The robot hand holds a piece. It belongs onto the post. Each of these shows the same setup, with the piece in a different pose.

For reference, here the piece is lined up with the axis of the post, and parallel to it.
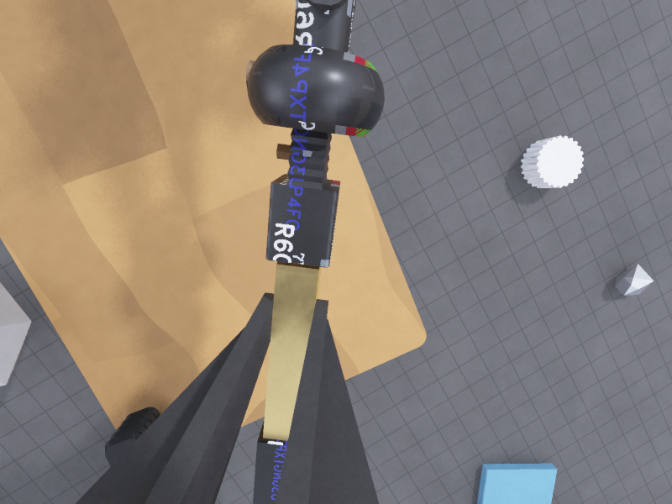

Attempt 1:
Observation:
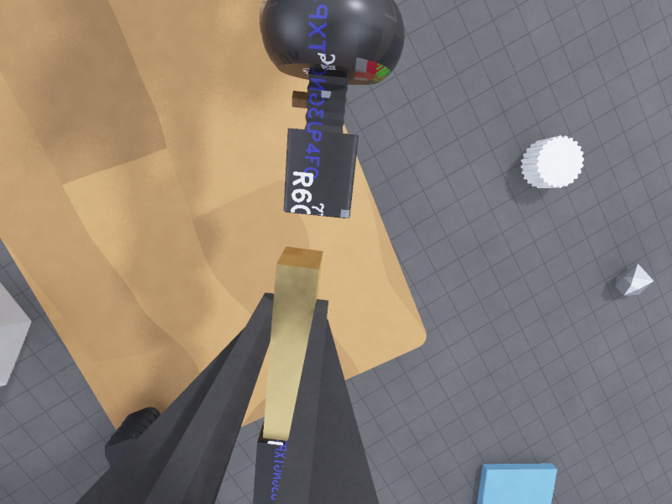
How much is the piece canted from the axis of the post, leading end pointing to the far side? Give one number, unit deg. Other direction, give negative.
0
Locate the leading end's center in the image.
(319, 207)
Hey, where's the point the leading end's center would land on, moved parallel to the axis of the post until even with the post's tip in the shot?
(313, 258)
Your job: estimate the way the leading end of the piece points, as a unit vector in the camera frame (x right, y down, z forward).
[-0.10, 0.94, 0.31]
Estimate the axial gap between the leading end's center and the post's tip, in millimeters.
18.5 mm

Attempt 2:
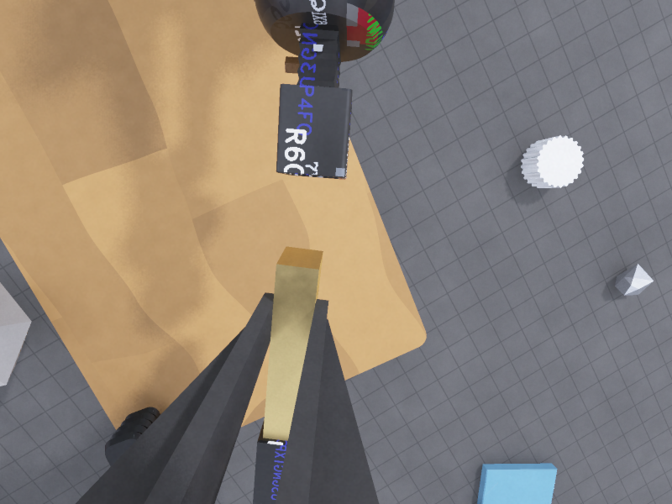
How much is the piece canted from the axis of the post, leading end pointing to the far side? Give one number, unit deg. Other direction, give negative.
-8
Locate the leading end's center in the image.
(314, 176)
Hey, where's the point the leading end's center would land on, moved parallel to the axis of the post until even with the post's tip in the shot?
(305, 258)
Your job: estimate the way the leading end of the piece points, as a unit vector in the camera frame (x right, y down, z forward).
[-0.08, 0.98, 0.18]
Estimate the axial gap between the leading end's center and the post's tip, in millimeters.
28.8 mm

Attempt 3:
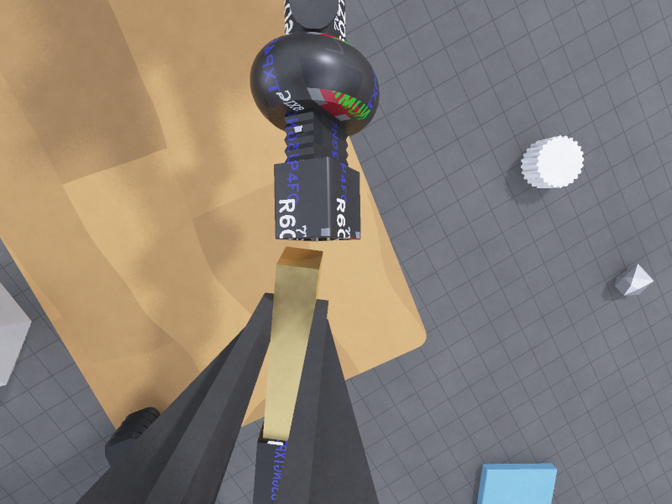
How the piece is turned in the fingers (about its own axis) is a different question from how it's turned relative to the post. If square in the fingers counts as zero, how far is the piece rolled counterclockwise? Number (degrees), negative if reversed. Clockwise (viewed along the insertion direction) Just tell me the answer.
-22
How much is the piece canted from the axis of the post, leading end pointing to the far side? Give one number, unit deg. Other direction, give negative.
-19
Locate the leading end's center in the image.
(320, 239)
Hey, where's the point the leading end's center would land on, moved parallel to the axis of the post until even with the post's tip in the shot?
(318, 259)
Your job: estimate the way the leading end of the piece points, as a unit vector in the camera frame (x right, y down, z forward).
[0.02, 1.00, 0.00]
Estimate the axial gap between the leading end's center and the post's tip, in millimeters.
7.4 mm

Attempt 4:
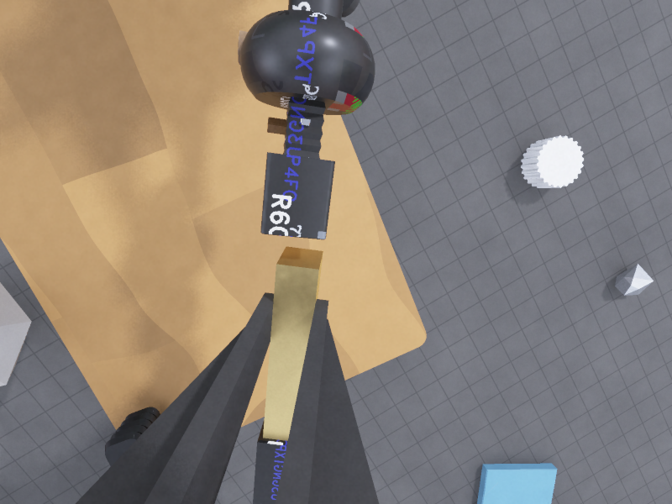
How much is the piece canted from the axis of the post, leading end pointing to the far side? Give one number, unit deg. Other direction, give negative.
-5
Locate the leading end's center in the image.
(292, 229)
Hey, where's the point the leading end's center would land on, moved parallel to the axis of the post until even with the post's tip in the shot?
(289, 255)
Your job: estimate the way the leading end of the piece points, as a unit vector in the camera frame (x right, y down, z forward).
[-0.13, 0.97, 0.23]
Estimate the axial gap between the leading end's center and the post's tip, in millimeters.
9.6 mm

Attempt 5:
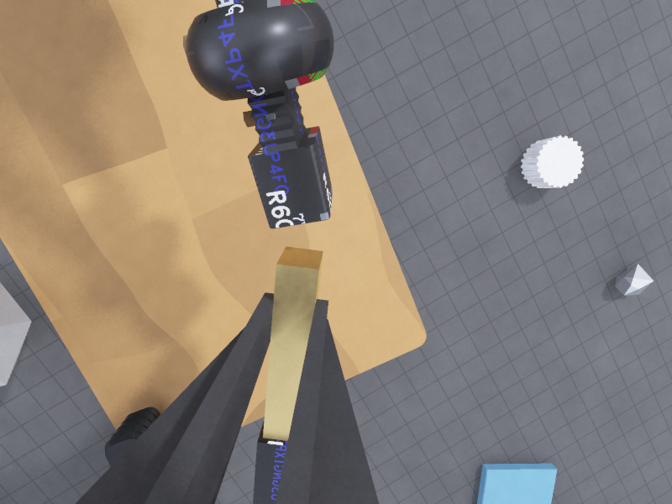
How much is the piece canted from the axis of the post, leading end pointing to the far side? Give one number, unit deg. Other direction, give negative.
11
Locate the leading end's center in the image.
(303, 208)
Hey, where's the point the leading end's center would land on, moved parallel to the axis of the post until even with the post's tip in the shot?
(299, 250)
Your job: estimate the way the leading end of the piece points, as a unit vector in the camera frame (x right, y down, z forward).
[0.18, 0.85, 0.50]
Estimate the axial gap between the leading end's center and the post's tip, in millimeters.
15.9 mm

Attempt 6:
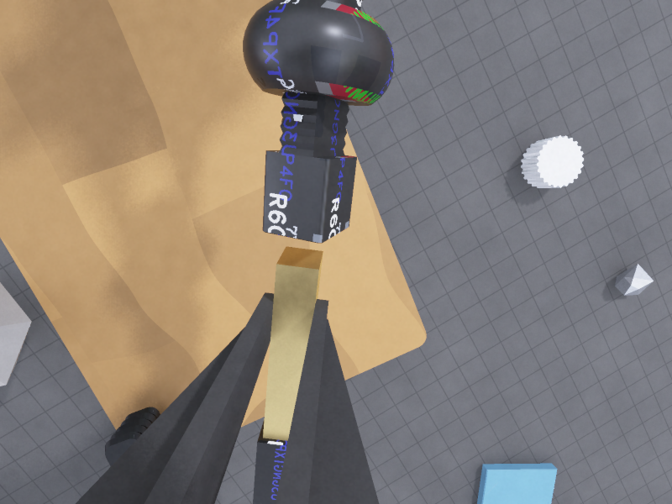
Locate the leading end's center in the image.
(308, 229)
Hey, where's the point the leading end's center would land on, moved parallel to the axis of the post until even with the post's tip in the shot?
(305, 261)
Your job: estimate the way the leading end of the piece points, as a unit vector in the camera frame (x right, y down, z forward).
[-0.10, 0.94, 0.31]
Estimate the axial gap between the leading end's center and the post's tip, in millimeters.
11.5 mm

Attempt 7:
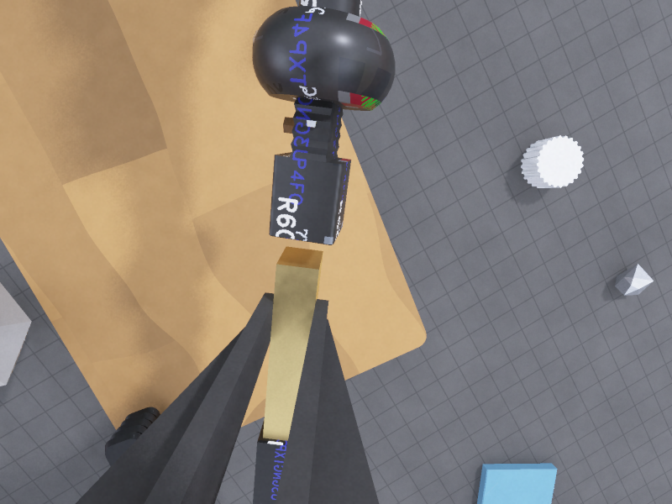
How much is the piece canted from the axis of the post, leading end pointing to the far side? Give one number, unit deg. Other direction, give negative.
0
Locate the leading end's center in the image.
(308, 230)
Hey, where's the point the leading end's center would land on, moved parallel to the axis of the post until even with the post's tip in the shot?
(305, 259)
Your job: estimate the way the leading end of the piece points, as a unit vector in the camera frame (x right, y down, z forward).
[-0.12, 0.94, 0.31]
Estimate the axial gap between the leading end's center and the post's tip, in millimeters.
10.3 mm
